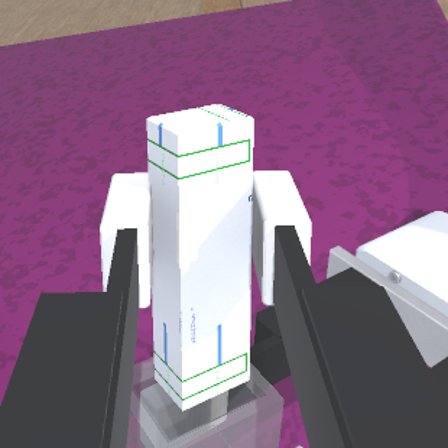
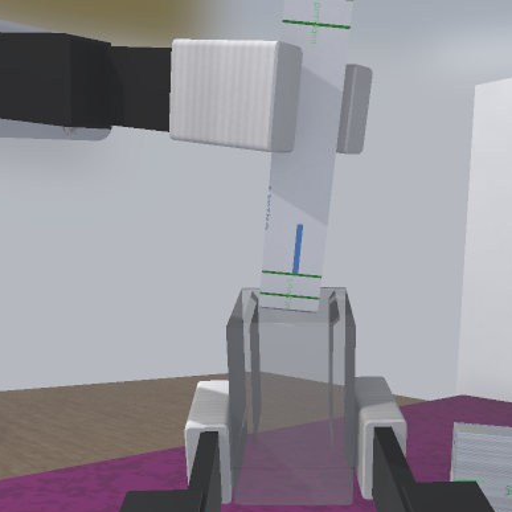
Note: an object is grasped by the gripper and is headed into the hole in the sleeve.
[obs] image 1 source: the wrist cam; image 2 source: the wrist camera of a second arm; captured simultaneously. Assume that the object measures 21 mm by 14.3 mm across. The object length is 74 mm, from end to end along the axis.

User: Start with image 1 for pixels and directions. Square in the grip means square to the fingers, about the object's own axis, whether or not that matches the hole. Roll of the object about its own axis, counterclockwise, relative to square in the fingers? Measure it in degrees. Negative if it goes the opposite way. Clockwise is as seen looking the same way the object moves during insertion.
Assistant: 31.3
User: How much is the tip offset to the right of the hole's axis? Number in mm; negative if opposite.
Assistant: 1.8
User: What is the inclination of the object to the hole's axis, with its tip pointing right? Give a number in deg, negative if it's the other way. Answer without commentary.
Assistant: 3.2
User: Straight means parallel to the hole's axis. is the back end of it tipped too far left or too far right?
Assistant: left
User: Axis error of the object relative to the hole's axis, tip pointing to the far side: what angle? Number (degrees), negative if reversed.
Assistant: -5.4
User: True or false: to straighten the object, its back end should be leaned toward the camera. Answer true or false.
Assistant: true
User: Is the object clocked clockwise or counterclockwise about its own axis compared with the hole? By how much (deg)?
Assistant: 0.7 deg counterclockwise
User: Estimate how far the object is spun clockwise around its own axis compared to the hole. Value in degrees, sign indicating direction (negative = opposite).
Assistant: -0.7
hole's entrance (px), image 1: (194, 386)
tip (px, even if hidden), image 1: (202, 381)
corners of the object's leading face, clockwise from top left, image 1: (157, 380), (218, 354), (246, 381), (183, 410)
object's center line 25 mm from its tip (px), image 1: (201, 299)
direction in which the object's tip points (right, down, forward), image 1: [0.01, 0.96, 0.27]
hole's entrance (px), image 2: (292, 304)
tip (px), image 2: (288, 299)
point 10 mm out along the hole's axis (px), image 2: (291, 267)
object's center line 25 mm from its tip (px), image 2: (298, 201)
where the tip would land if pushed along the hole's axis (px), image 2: (288, 306)
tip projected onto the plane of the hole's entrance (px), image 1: (201, 386)
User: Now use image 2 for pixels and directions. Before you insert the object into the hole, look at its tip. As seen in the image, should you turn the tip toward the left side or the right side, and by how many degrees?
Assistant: The right side, 6.3 degrees
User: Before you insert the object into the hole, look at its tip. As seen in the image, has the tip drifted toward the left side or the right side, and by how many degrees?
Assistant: The left side, 6.3 degrees
